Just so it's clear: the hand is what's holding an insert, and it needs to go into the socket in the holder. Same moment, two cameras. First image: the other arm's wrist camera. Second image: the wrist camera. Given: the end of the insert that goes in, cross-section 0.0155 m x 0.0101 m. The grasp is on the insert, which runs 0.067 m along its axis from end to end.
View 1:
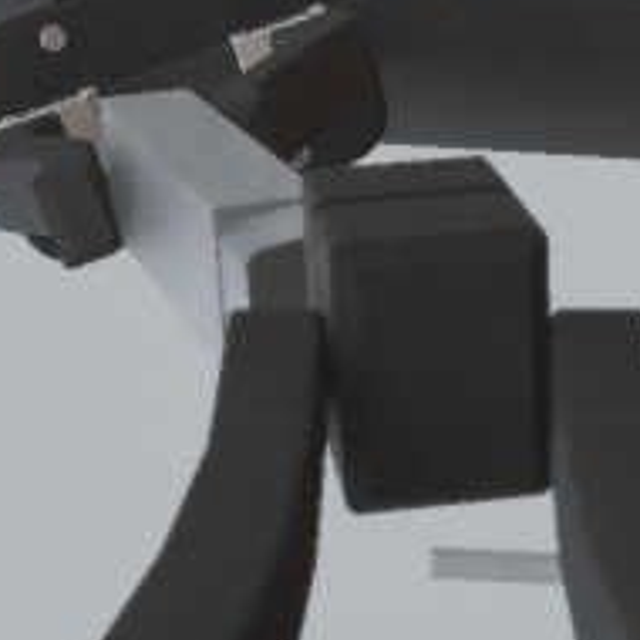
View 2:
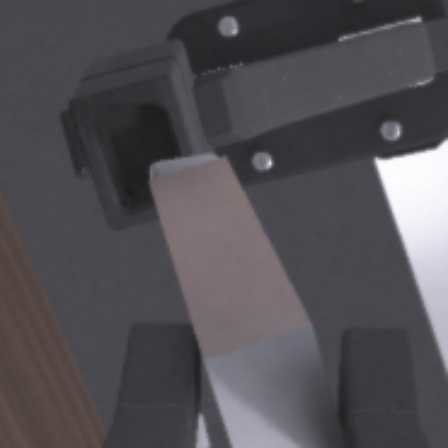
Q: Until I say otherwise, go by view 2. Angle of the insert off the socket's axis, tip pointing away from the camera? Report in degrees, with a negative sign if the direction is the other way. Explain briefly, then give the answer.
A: Tip at [196, 202]
50 mm back along its center line: [252, 344]
If it were straight, that would be at [168, 362]
The difference has a component of 33.6 px nearer to the camera
At about 8.13 px/mm, that's 33.6 / 8.13 = 4.1 mm
Its back end leans asin(4.1 / 50) = 5° that way, so its tip points further from the camera
=> 5
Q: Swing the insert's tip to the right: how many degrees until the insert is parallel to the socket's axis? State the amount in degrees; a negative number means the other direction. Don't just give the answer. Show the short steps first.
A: Tip at [196, 202]
50 mm back along its center line: [252, 344]
If it were straight, that would be at [168, 362]
The difference has a component of 76.5 px to the right
At about 9.1 px/mm, that's 76.5 / 9.1 = 8.4 mm
Its back end leans asin(8.4 / 50) = 10° that way, so its tip points to the left
=> 10
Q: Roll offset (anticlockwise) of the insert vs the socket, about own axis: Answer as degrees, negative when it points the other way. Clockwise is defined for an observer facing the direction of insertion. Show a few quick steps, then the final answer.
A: Across its tip, its midline runs from [164, 212] to [227, 192]
Matched to the socket, that would run from [164, 212] to [227, 192]
So it's rolled about 0°
=> 0
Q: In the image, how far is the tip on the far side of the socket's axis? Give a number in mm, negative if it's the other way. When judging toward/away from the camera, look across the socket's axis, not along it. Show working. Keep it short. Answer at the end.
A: View 2: tip at [196, 202], socket at [139, 155]
View 1: tip at [300, 311], socket at [401, 283]
Let g be the gap along the axis, d the offset away from view 2's camera, and s the offset to the right in view 2
s ≈ 9.6 mm
In view 2 it looks 3.9 mm out along the axis: 0.33 g + 0.94 d - 0.07 s = 3.9
In view 1 it looks 1.7 mm out along the axis: 0.33 g - 0.94 d - 0.12 s = 1.7
Solving: g = 11.2 mm, d = 0.9 mm
=> 0.9
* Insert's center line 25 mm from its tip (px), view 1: [233, 243]
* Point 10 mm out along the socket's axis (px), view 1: [385, 250]
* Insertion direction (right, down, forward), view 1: [0.16, 0.33, -0.93]
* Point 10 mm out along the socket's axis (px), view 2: [132, 177]
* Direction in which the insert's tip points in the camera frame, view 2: [-0.17, -0.40, 0.90]
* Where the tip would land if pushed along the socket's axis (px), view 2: [200, 176]
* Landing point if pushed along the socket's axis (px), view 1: [313, 352]
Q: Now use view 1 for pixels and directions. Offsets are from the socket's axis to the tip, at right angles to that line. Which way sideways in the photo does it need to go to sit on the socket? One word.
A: right
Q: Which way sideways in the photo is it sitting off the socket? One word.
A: left
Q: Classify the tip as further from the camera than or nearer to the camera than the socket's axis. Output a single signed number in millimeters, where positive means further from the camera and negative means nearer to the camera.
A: 2.9
